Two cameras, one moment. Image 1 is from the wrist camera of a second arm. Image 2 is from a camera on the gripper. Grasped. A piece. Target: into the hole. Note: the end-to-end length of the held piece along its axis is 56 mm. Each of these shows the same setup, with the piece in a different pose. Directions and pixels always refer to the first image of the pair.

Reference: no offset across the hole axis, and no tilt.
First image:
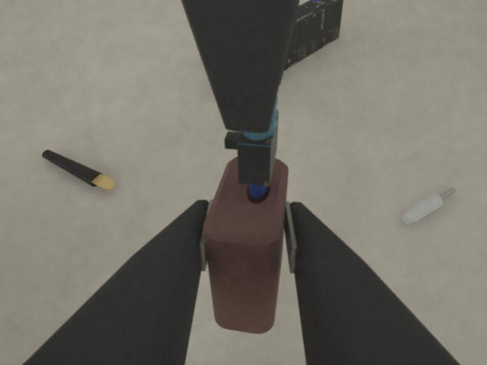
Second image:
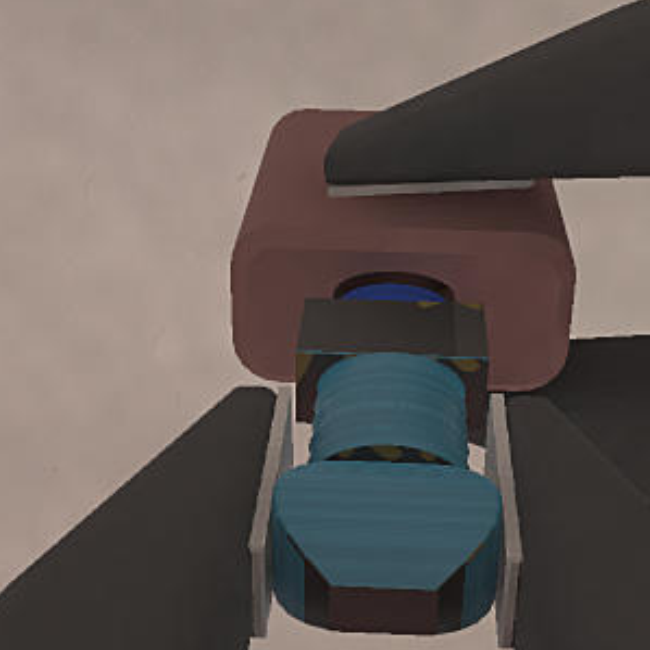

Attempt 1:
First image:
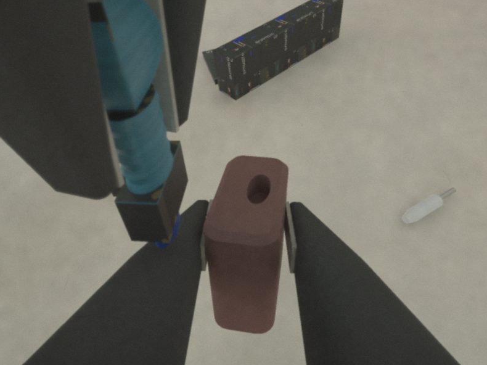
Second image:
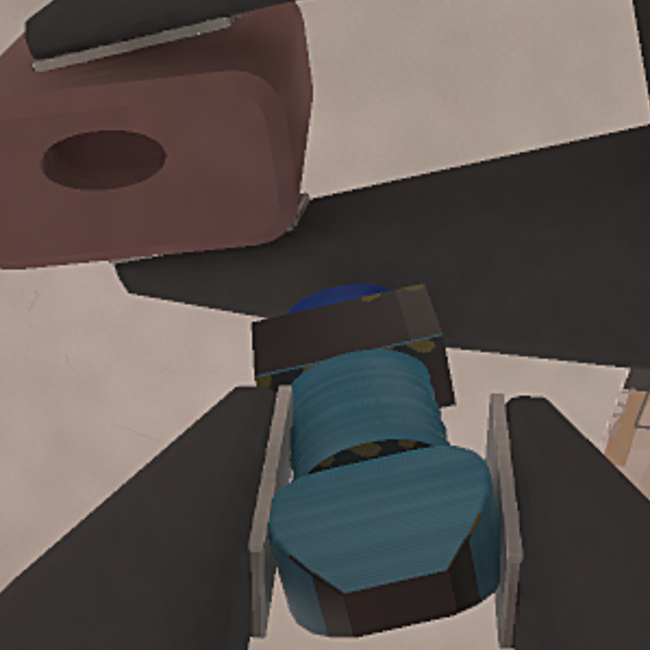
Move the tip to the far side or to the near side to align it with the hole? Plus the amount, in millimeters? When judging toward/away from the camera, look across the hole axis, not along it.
Far side, 19 mm
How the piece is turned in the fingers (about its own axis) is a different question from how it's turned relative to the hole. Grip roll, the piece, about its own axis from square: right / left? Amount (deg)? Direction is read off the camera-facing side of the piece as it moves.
Right, 12.4°
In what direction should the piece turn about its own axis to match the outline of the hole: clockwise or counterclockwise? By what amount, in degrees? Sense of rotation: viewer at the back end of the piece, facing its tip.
Clockwise, 4.7°

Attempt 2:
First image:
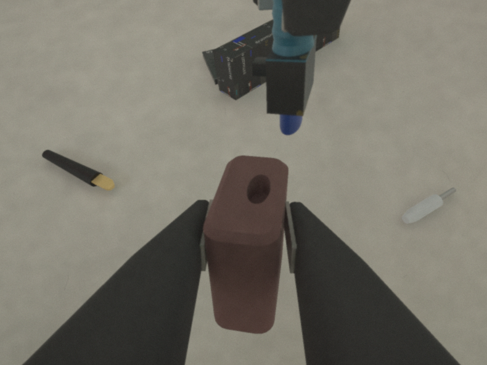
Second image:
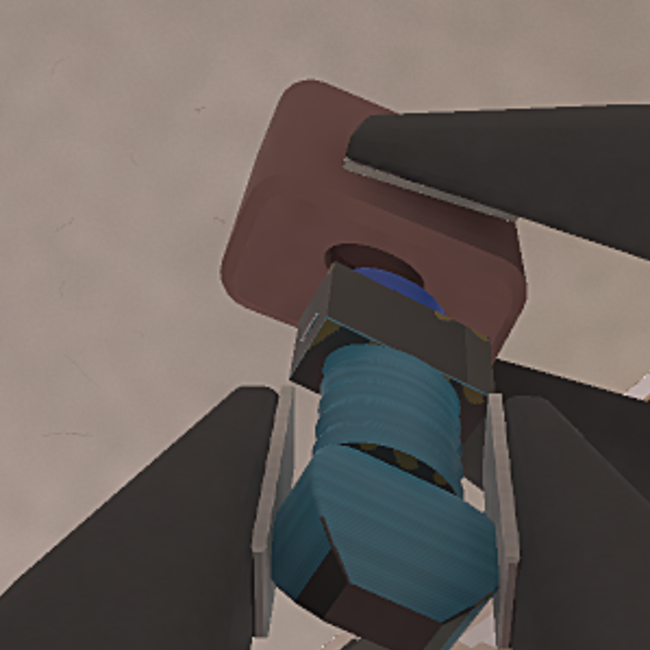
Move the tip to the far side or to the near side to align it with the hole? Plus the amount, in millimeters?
Far side, 1 mm
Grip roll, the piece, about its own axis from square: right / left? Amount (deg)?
Left, 27.1°
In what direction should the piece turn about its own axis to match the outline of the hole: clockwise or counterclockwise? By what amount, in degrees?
Counterclockwise, 5.4°

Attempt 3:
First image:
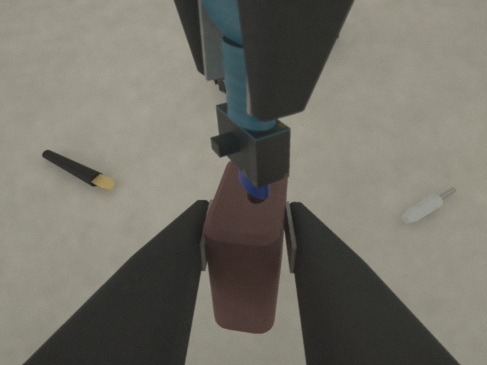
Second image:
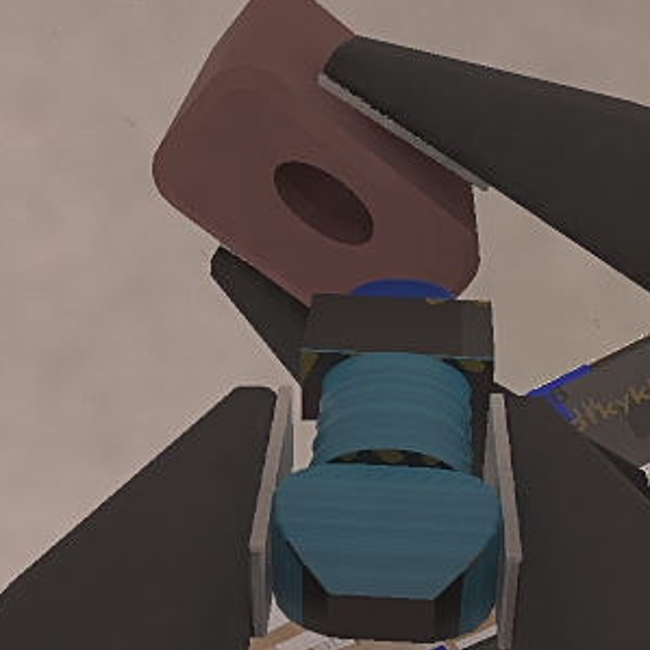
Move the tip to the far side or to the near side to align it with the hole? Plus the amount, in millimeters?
Far side, 13 mm
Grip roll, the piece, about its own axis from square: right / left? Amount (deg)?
0.0°
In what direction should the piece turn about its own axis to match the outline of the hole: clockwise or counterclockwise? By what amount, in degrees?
Clockwise, 38.2°

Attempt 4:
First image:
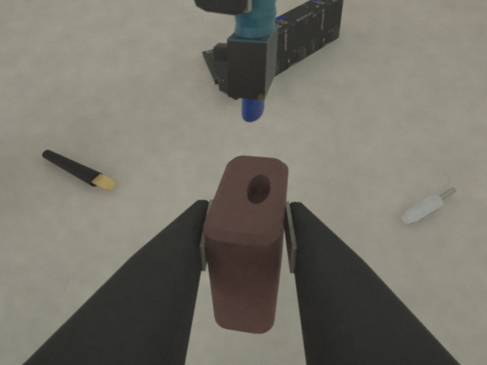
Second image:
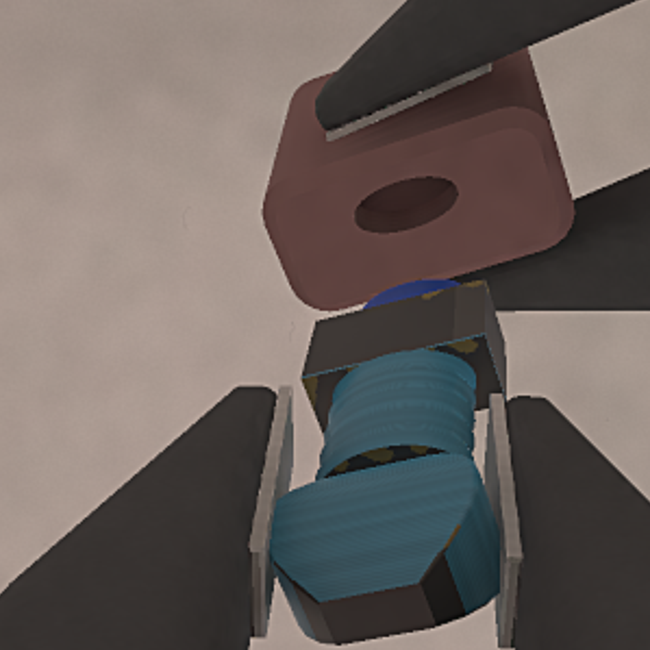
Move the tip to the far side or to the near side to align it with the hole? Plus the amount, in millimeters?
0 mm
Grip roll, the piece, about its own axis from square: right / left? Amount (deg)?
Right, 19.3°
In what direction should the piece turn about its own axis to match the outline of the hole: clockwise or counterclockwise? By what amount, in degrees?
Counterclockwise, 1.2°
